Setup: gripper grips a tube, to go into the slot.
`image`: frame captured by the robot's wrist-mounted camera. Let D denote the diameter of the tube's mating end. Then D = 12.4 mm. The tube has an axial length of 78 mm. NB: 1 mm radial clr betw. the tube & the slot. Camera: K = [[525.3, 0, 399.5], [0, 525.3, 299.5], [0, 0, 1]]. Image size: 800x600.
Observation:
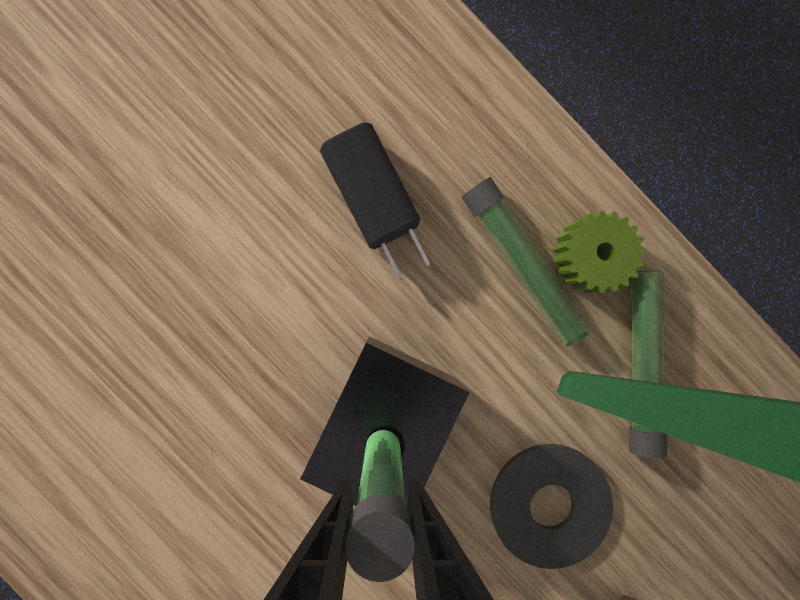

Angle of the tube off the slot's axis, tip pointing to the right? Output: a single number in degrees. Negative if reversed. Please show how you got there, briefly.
Tip at (383, 446)
50 mm back along its center line: (381, 498)
If it were straight, that would be at (382, 498)
The difference has a component of 0.8 px to the left
At about 3.77 px/mm, that's 0.8 / 3.77 = 0.2 mm
Its rear end leans asin(0.2 / 50) = 0° that way
=> 0
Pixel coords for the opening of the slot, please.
(385, 445)
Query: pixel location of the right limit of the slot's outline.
(404, 445)
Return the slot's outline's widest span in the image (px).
40 px
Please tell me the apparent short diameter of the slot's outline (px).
39 px
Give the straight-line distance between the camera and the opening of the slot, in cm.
19.9 cm
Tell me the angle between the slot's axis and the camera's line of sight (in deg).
15°
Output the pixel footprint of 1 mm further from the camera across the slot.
2.8
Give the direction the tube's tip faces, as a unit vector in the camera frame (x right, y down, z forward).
[-0.02, 0.00, 1.00]
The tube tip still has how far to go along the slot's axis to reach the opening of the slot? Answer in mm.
2.1 mm
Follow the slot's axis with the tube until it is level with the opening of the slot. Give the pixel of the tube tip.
(383, 445)
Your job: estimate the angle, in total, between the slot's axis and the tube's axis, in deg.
0°
